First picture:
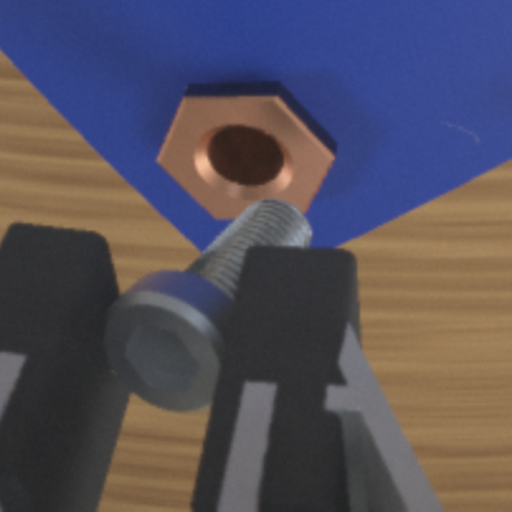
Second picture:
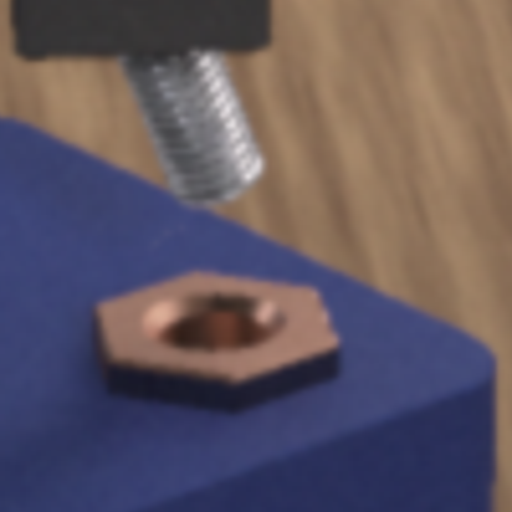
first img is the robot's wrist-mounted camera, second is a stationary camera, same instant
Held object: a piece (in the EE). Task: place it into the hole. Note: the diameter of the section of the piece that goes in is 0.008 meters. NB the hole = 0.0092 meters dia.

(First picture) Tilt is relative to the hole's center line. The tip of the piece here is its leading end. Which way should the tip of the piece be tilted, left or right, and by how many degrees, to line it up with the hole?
Left, 16 degrees
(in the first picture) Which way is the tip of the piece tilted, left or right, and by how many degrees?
Right, 16 degrees
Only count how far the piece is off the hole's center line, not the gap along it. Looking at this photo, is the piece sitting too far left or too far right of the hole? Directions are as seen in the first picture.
It's sitting too far right.
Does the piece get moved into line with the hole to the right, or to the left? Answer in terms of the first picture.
left
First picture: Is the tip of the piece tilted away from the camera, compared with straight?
Yes
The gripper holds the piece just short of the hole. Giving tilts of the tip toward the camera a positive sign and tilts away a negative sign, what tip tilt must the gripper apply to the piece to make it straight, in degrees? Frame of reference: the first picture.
+14°
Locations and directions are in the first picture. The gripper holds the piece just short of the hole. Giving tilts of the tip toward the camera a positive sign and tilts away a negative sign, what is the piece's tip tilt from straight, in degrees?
-14°
